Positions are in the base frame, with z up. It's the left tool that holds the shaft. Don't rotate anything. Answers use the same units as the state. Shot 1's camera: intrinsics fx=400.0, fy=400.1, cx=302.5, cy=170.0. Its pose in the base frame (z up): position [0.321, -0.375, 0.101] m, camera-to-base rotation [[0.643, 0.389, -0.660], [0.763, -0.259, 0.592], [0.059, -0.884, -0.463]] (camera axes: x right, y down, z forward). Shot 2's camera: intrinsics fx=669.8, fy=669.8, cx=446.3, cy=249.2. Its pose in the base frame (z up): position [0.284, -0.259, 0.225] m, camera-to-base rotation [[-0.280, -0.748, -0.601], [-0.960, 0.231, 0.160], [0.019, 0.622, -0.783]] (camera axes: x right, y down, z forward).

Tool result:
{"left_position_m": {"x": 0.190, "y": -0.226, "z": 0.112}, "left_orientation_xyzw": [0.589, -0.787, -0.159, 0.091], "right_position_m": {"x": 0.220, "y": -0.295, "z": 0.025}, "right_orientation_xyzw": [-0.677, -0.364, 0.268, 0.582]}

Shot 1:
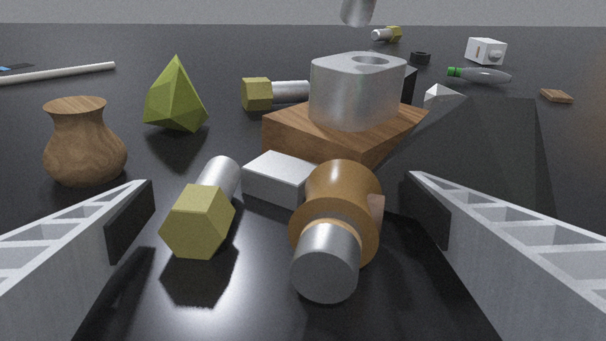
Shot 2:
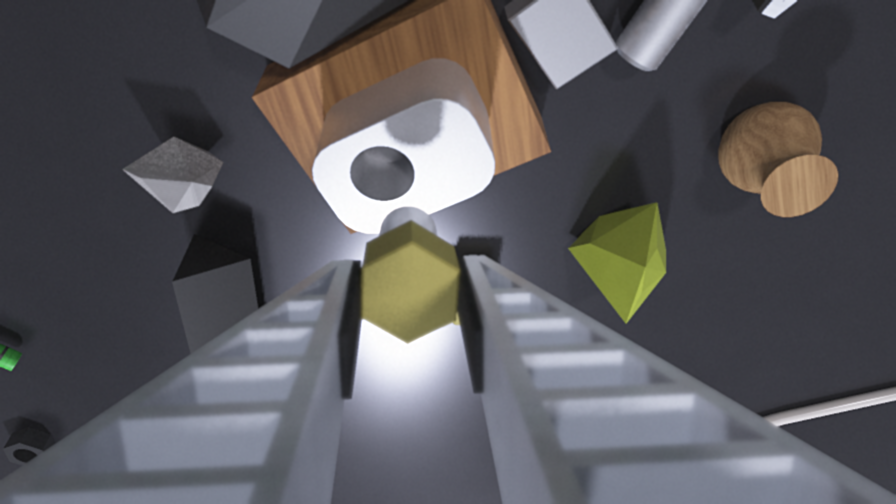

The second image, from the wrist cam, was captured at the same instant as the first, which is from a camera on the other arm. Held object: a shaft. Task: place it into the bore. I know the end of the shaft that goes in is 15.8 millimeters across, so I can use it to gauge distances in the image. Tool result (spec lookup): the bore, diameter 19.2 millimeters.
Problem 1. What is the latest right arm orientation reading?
[-0.677, -0.364, 0.268, 0.582]
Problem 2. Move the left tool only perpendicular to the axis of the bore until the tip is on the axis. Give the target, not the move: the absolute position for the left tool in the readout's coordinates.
{"x": 0.199, "y": -0.221, "z": 0.112}
